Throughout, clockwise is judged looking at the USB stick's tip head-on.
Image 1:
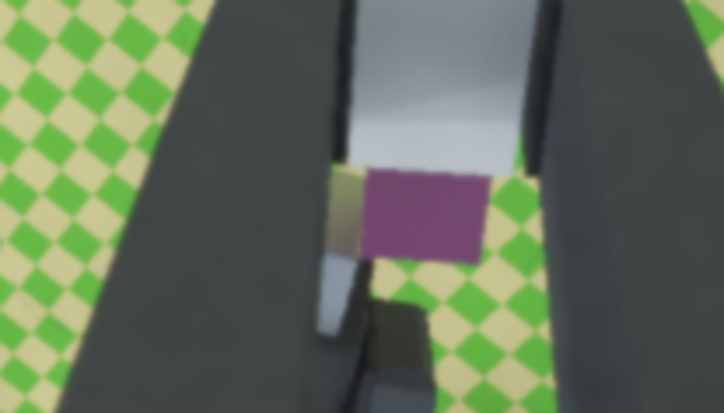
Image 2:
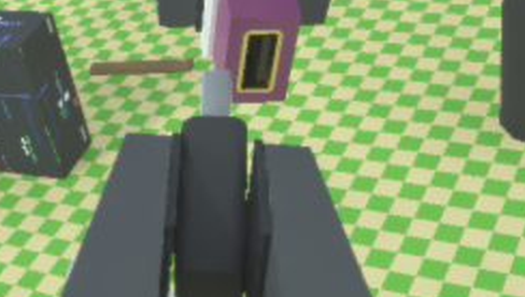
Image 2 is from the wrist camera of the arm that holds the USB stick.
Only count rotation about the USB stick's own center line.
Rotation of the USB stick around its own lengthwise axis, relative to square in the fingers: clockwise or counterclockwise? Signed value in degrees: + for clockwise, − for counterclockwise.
5
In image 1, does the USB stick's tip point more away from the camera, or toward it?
toward
